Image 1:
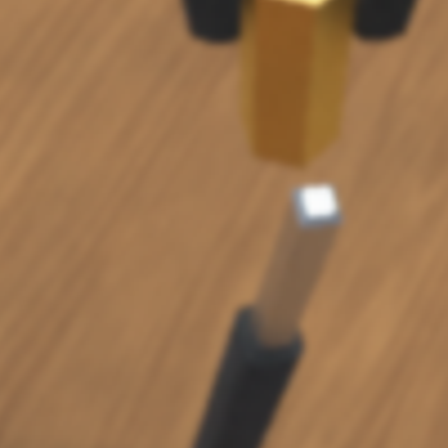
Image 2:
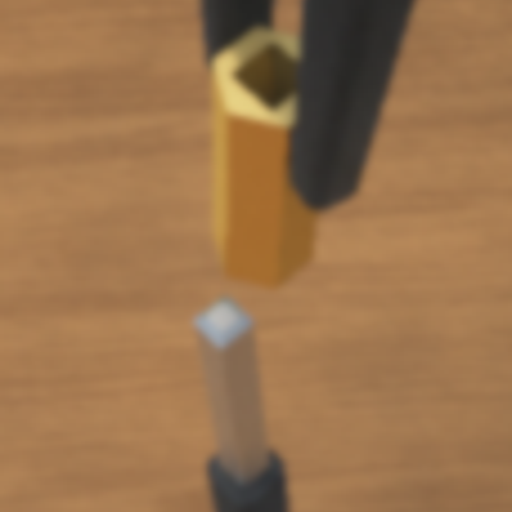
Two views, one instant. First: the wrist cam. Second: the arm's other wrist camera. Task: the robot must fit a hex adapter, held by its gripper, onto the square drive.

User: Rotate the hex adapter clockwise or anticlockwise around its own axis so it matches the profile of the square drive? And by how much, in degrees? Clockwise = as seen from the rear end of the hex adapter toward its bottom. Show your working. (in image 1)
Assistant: Across its bottom, its midline runs from (245, 135) to (332, 116)
Matched to the square drive, that would run from (245, 133) to (332, 118)
So it's rolled about 3° anticlockwise
So: 3° clockwise
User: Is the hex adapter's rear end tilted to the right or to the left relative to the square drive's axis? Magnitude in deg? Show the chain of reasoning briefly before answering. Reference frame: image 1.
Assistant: Bottom at (289, 126)
20 mm back along its center line: (294, 46)
If it were straight, that would be at (315, 43)
The difference has a component of 18.9 px to the left
At about 8.43 px/mm, that's 18.9 / 8.43 = 2.2 mm
Its rear end leans asin(2.2 / 20) = 6° that way, so its bottom points to the right
So: 6° left
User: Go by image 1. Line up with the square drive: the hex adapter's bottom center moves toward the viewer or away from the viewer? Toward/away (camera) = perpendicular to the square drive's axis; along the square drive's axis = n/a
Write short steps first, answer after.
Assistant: Image 1: bottom at (289, 126), square drive at (319, 201)
Image 2: bottom at (262, 246), square drive at (222, 316)
Let g be the gap along the axis, d the offset away from image 1's camera, and s the offset to the right in image 1
s ≈ -7.3 mm
In image 1 it looks 7.6 mm out along the axis: 0.48 g + 0.88 d + 0.03 s = 7.6
In image 2 it looks 6.4 mm across the axis (right is positive): -1.0 d - 0.06 s = 6.4
Solving: g = 27.2 mm, d = -6.0 mm
So: Away
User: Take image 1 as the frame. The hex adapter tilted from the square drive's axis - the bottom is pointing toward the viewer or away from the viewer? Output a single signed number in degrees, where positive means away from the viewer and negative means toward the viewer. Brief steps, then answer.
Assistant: Bottom at (289, 126)
20 mm back along its center line: (294, 46)
If it were straight, that would be at (315, 43)
The difference has a component of 8.7 px toward the viewer
At about 7.01 px/mm, that's 8.7 / 7.01 = 1.2 mm
Its rear end leans asin(1.2 / 20) = 3° that way, so its bottom points away from the viewer
So: 3
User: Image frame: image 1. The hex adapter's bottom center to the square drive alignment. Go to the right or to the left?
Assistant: Right
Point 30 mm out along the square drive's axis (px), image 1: (359, 96)
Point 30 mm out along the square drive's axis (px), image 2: (204, 198)
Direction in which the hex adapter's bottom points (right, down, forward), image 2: [-0.02, 0.52, 0.86]
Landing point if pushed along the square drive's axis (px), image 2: (274, 351)
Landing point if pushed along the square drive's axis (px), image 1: (259, 219)
